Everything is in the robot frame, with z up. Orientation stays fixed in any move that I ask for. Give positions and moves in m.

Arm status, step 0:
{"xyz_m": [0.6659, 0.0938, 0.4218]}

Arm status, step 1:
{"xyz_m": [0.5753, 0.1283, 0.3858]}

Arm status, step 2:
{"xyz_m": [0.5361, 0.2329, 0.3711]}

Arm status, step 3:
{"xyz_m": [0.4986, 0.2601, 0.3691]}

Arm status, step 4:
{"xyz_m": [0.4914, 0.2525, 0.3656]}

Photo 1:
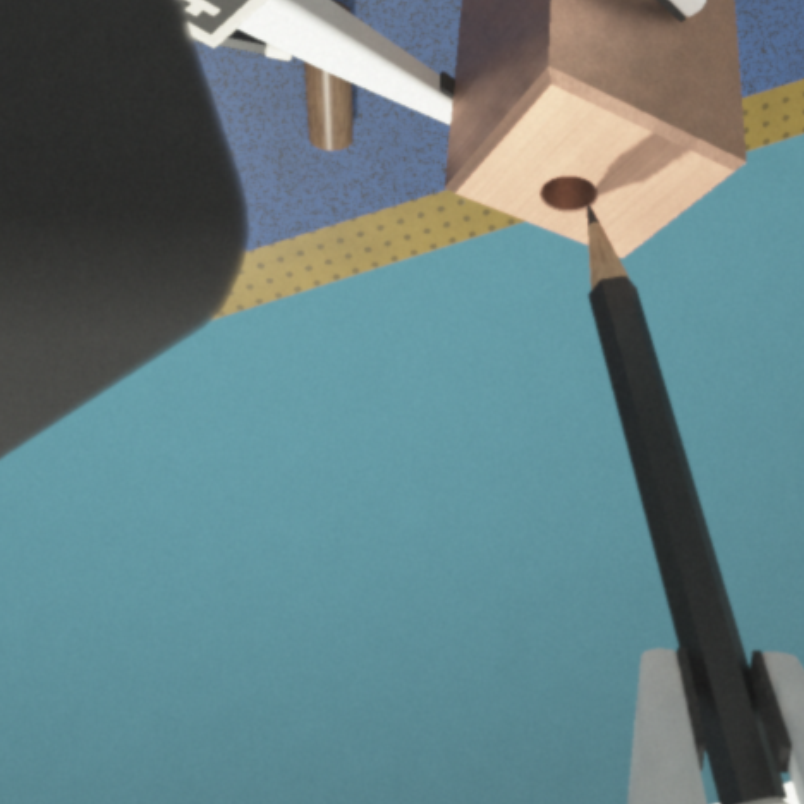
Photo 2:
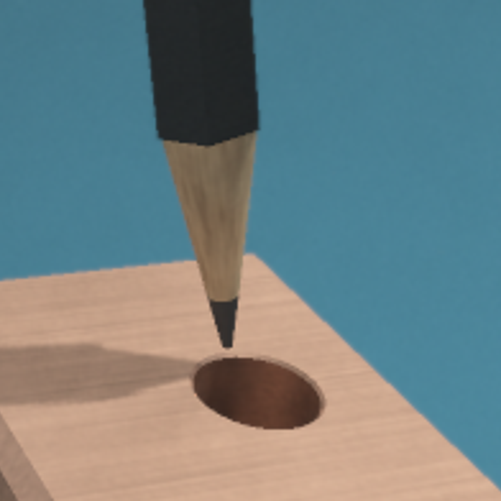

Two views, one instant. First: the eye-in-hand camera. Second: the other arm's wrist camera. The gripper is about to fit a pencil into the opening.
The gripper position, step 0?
[0.6659, 0.0938, 0.4218]
